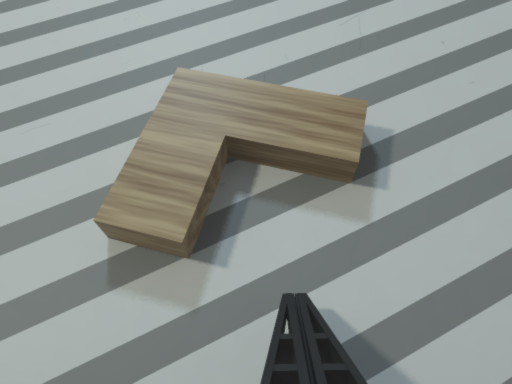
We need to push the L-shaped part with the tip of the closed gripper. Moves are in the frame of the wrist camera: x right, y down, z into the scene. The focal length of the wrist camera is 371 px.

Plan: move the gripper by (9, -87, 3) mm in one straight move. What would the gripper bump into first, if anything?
Nothing

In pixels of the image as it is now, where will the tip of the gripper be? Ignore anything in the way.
(324, 7)
